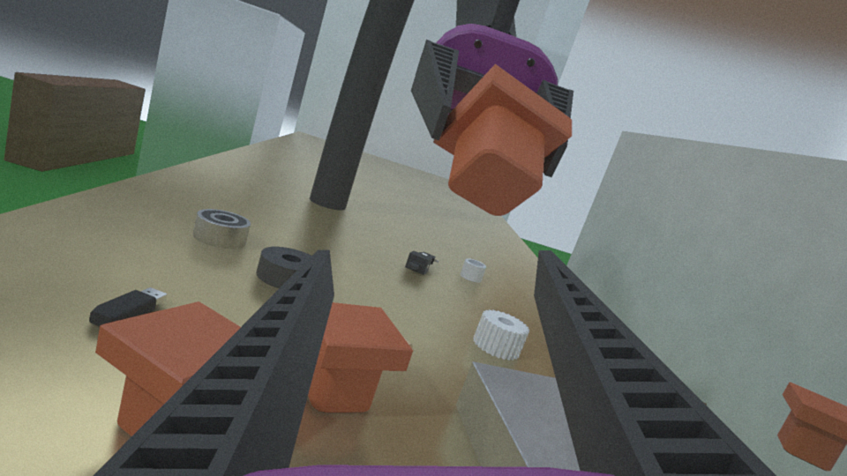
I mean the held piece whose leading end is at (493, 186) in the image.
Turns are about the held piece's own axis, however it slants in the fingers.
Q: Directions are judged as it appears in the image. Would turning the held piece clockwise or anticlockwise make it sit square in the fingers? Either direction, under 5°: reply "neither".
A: Anticlockwise
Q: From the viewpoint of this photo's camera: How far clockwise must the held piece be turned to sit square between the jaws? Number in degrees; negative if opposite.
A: -18
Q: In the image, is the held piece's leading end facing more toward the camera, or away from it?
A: Toward
